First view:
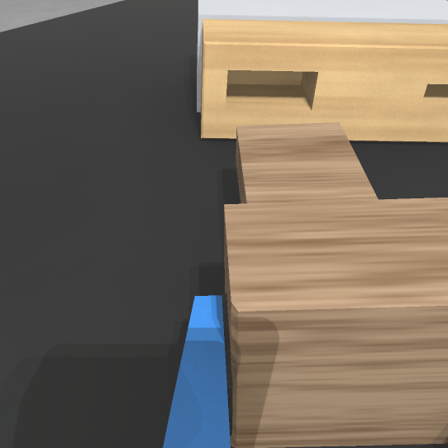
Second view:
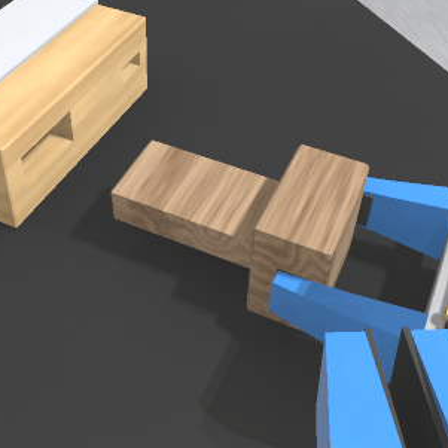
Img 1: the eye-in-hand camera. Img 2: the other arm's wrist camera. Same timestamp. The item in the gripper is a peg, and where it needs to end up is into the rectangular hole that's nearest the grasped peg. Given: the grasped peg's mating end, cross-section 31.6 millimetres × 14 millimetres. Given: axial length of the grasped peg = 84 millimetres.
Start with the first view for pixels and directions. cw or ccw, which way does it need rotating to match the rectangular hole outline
cw
